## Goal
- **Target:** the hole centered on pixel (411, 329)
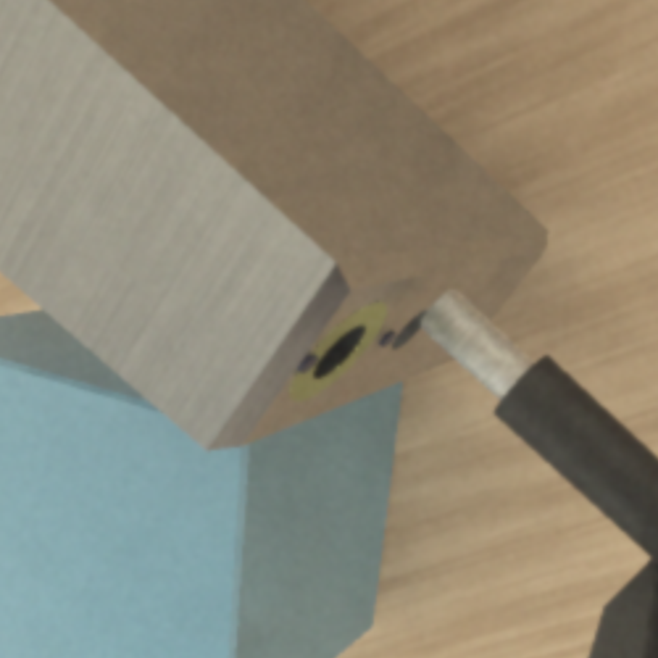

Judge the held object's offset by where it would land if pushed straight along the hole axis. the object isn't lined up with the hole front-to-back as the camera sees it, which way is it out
forward, toward the camera

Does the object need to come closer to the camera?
No.

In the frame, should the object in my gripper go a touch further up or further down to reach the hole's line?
down
